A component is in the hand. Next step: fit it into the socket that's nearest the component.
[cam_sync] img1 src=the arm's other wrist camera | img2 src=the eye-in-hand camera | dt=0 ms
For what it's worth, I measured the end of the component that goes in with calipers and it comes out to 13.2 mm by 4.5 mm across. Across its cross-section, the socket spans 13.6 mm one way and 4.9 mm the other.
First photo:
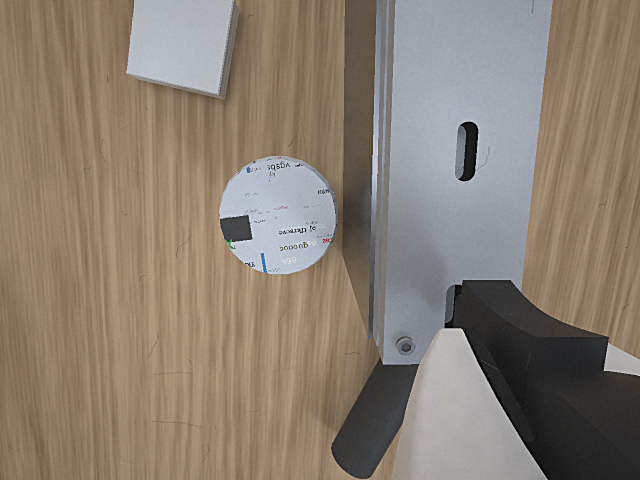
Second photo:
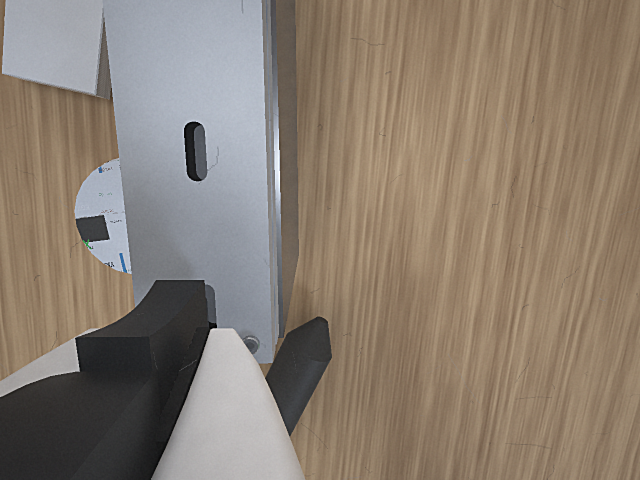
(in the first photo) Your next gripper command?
It's lined up and straight, so slide it straight in.
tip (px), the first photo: (462, 318)
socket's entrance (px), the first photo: (454, 309)
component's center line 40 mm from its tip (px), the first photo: (581, 440)
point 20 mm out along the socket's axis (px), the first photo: (492, 348)
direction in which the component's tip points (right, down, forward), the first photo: [-0.02, -0.19, 0.98]
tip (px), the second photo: (199, 318)
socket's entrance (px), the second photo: (206, 309)
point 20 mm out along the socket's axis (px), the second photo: (177, 348)
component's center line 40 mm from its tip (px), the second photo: (106, 440)
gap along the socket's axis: 5 mm
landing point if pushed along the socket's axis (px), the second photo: (205, 309)
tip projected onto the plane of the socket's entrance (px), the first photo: (454, 309)
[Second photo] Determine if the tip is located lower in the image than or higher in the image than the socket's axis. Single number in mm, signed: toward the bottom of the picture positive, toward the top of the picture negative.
0
